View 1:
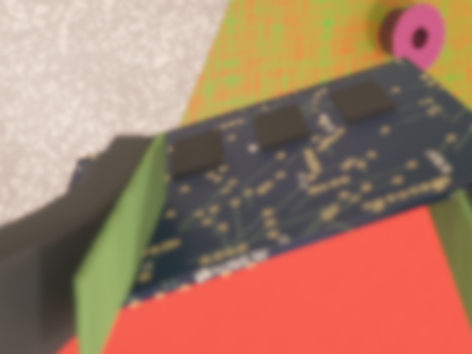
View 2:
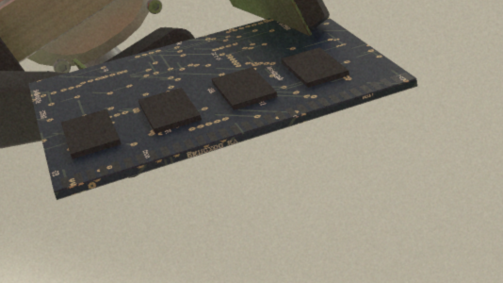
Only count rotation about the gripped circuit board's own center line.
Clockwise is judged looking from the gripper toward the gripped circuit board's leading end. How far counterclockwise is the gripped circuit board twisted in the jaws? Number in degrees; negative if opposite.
+17

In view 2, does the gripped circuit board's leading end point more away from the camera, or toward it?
Toward

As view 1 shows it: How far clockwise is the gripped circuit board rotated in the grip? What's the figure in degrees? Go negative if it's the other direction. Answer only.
-17

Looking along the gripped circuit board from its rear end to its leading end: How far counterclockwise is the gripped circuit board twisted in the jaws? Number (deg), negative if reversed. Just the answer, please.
+17
